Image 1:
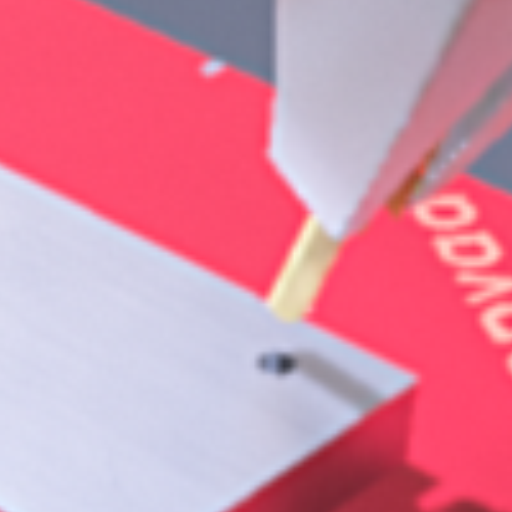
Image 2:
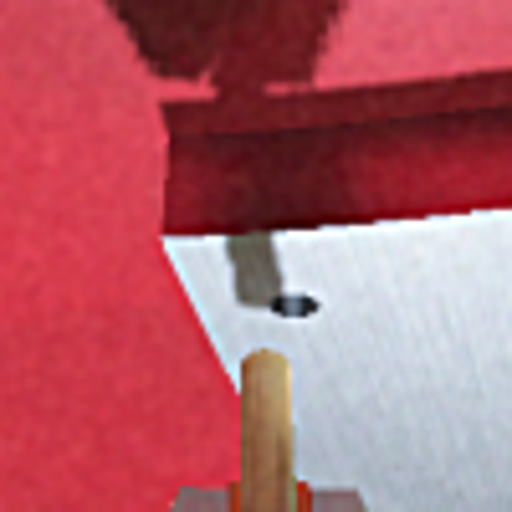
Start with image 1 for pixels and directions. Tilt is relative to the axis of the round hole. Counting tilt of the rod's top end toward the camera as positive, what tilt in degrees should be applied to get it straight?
-17°
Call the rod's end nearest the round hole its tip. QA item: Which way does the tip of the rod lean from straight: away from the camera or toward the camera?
The tip leans 17° away from the camera.
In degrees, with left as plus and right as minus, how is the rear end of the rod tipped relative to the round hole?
-15°
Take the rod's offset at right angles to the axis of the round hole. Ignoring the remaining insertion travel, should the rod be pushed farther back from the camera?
No.
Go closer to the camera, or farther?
Closer.
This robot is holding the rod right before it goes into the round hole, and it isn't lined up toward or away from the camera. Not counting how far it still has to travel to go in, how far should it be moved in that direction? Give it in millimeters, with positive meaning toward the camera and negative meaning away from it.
+2.8 mm
